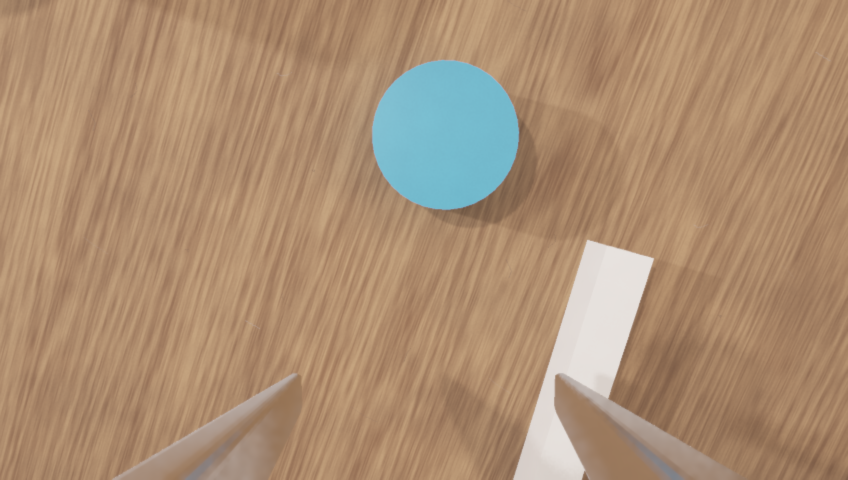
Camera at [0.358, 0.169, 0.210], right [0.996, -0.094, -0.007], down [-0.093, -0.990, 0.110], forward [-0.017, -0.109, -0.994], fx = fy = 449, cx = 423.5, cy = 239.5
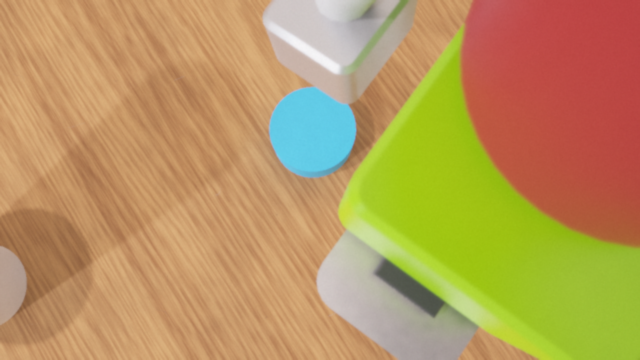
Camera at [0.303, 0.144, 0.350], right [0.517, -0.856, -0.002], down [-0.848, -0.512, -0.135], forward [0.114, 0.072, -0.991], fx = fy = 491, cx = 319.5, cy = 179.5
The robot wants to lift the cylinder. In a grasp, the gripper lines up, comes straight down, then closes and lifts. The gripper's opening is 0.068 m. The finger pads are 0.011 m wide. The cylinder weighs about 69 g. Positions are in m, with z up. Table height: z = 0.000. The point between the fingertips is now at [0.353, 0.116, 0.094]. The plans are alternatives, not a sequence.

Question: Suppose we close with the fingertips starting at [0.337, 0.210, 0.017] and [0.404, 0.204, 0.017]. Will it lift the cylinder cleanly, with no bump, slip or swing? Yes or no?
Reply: No

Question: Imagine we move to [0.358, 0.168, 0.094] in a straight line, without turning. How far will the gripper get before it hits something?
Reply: All the way

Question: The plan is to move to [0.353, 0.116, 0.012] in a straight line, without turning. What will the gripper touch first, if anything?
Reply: Nothing

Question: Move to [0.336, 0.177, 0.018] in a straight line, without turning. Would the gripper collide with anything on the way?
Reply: Yes.

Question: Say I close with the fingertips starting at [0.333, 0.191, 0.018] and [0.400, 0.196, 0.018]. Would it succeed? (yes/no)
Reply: yes

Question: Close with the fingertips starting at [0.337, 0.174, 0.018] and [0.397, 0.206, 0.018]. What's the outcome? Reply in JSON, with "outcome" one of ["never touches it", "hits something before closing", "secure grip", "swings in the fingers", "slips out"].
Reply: {"outcome": "secure grip"}

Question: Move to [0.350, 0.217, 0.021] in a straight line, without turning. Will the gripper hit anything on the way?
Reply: Yes

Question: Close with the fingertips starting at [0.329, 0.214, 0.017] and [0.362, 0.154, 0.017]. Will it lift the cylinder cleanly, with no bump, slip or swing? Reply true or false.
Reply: false

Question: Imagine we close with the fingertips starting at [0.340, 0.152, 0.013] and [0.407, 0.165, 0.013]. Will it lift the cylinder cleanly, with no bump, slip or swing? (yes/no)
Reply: no
